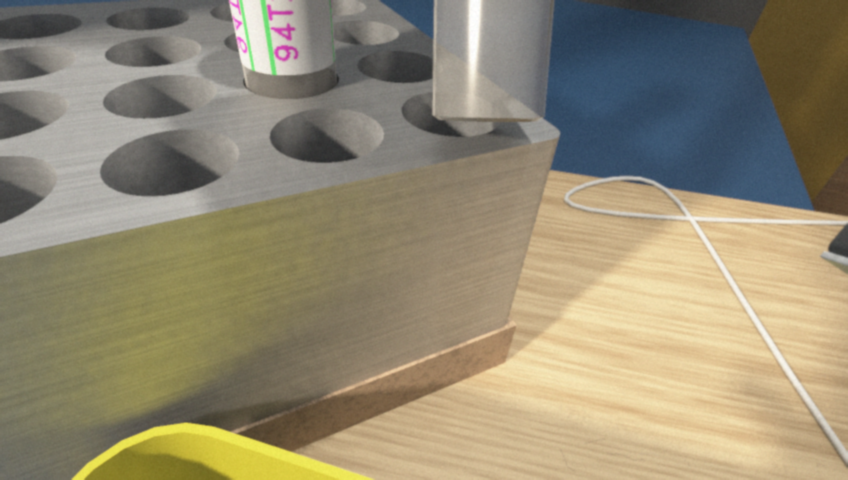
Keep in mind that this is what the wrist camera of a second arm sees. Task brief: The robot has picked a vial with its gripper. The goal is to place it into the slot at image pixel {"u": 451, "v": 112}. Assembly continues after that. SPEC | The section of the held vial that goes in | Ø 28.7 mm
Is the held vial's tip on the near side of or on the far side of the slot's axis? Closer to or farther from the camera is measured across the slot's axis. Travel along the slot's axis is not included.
Near side

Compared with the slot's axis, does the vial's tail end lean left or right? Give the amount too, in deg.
5.5 deg left

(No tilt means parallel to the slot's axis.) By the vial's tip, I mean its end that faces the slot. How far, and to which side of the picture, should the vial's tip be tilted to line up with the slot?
5.5° to the left

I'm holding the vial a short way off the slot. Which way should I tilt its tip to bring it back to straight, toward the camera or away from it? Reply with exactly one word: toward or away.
away

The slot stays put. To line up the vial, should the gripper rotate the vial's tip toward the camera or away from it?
Rotate the tip 23.6° away from the camera.

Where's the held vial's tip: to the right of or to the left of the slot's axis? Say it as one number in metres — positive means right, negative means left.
0.0102

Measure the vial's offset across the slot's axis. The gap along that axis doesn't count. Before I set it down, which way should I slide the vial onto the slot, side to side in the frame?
Left

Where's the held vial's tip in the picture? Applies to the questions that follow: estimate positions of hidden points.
(487, 119)

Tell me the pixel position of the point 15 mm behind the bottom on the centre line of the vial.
(490, 57)

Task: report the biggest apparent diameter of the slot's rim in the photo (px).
100

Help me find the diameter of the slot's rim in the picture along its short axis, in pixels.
45

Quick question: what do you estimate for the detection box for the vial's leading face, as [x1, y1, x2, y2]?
[438, 117, 538, 122]

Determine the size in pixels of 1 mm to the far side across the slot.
1.5

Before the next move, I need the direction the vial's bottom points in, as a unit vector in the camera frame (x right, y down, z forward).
[-0.01, 0.96, 0.29]

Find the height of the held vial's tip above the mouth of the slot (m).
0.0074

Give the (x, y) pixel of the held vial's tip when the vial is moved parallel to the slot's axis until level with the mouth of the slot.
(483, 144)
